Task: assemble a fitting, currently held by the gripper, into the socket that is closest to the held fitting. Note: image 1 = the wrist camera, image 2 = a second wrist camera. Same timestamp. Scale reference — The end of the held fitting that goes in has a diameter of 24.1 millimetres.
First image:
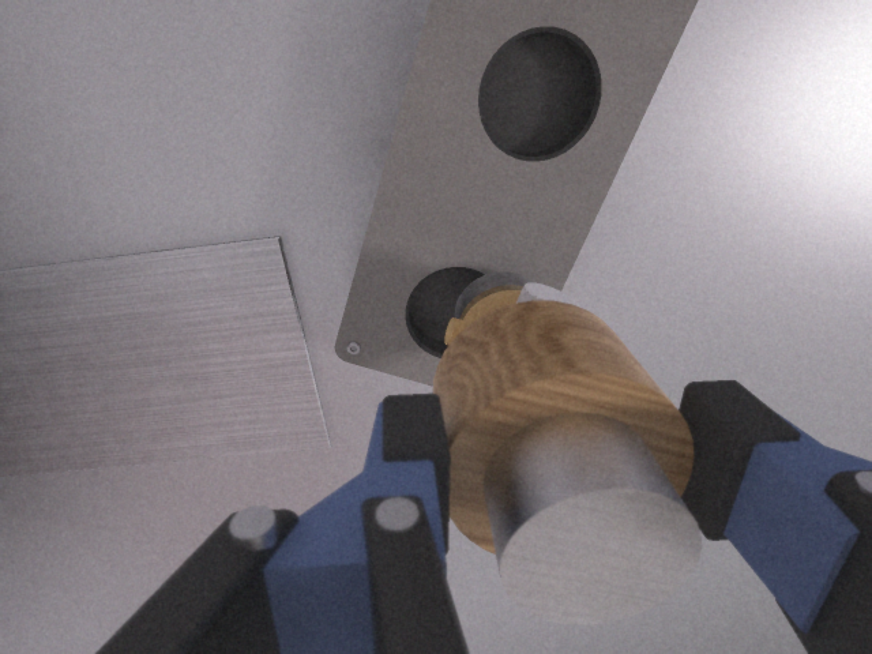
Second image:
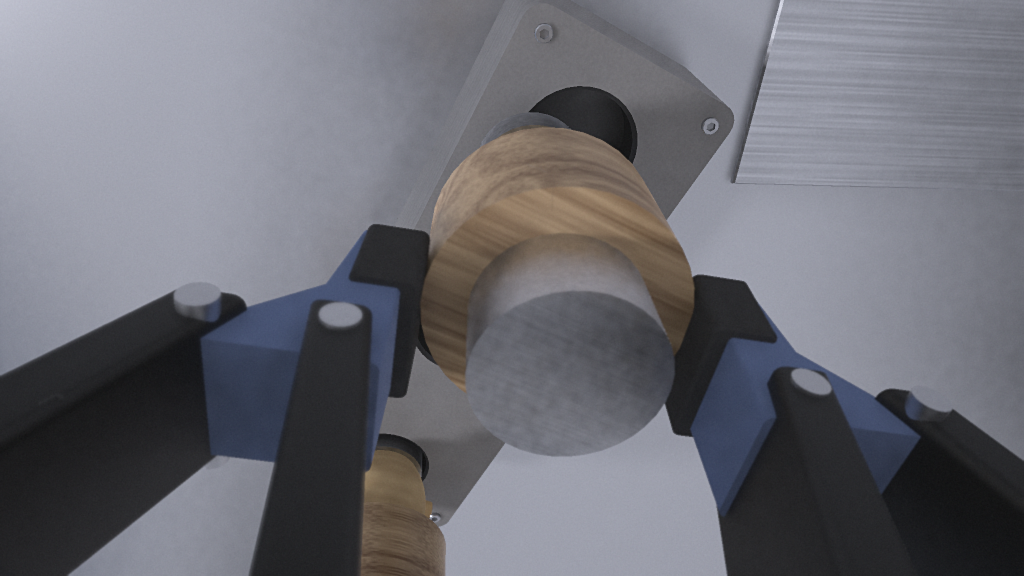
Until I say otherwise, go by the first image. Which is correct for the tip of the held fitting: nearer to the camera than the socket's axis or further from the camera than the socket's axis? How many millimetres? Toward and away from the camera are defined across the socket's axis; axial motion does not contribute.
0.6 mm nearer
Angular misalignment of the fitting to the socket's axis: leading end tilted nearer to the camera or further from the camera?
Nearer
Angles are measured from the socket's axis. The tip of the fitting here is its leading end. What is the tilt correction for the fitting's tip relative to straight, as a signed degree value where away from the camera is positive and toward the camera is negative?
+3°
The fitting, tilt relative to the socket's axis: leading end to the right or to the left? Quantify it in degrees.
2° left
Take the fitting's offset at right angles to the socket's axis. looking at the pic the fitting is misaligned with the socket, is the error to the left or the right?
to the right
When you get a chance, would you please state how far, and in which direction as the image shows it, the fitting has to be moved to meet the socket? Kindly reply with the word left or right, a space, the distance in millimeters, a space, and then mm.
left 11.4 mm
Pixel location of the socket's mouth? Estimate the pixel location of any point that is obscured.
[456, 315]
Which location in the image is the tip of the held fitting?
[497, 308]
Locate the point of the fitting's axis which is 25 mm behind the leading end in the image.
[515, 354]
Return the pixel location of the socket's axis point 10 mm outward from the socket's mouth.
[458, 330]
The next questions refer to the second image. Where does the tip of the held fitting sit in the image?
[528, 160]
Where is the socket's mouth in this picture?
[576, 148]
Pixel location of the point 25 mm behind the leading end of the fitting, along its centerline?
[537, 204]
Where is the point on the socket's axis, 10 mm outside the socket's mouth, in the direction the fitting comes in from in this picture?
[583, 165]
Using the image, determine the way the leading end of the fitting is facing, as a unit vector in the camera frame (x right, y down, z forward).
[-0.04, -0.51, 0.86]
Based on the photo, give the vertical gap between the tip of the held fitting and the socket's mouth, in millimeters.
3.1
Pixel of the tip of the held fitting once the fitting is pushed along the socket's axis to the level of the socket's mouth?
[527, 155]
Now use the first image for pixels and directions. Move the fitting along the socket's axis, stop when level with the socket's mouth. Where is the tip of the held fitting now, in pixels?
[495, 304]
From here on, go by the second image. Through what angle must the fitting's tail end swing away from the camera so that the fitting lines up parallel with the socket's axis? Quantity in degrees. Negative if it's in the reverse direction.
+3
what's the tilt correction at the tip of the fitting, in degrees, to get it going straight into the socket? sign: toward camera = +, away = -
+3°
